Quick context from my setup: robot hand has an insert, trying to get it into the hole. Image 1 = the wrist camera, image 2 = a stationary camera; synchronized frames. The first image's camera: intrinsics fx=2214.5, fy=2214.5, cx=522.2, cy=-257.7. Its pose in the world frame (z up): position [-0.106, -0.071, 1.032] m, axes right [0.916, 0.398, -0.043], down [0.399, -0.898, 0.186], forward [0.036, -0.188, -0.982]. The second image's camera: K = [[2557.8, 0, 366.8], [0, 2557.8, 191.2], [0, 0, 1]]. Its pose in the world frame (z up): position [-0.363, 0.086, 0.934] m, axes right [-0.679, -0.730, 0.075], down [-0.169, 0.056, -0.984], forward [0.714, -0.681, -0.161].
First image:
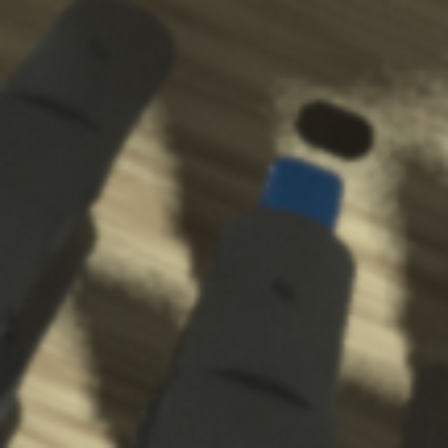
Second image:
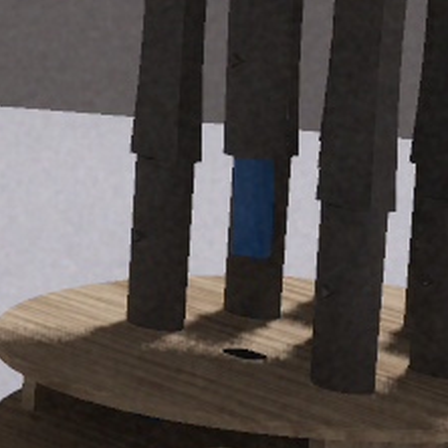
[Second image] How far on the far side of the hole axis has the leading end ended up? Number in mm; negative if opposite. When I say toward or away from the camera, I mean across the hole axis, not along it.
-1.2
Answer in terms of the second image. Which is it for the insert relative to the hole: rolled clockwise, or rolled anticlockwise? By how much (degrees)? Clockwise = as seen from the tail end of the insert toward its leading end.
Anticlockwise, 1 degree
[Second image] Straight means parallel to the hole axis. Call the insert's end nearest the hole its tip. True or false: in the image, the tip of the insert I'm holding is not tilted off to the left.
True
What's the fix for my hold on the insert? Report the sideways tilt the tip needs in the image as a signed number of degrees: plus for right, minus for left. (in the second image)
-2°
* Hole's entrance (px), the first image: (335, 130)
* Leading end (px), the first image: (306, 181)
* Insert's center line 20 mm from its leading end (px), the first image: (278, 294)
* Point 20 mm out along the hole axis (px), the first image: (302, 224)
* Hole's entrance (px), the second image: (244, 353)
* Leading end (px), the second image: (250, 254)
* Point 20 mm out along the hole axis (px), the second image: (254, 212)
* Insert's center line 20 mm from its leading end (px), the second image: (256, 109)
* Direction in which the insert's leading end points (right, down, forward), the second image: [-0.04, 0.99, 0.13]
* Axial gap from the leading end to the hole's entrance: 14.4 mm
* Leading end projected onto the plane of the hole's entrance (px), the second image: (243, 355)
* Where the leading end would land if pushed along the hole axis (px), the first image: (329, 117)
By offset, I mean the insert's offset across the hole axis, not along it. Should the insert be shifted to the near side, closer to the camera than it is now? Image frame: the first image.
No
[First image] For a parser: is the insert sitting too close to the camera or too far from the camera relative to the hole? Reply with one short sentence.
It is too close to the camera.
